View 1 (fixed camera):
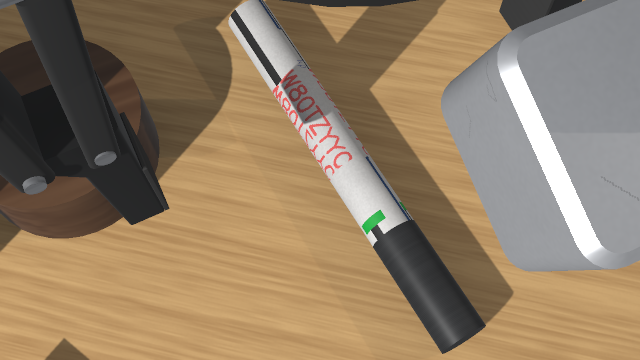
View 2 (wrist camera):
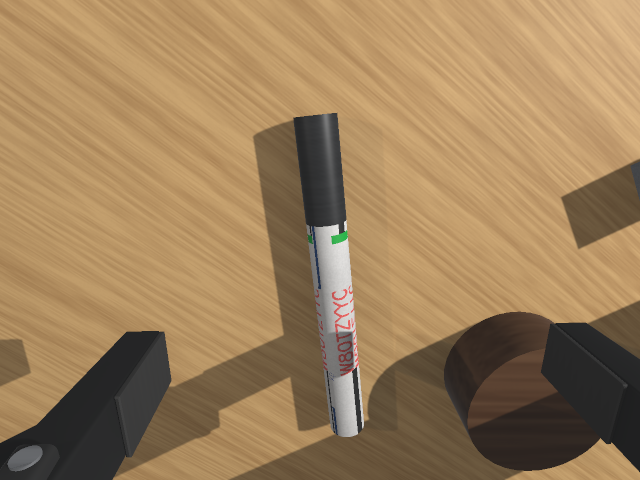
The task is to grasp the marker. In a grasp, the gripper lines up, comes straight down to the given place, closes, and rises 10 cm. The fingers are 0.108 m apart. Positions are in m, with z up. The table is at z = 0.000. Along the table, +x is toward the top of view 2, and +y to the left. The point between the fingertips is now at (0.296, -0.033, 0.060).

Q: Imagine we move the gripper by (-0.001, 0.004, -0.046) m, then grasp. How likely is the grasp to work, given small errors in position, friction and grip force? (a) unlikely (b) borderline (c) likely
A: a

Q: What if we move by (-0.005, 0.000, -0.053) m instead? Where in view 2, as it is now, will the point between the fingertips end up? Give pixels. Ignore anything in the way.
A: (343, 288)

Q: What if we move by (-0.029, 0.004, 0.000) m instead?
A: (343, 434)
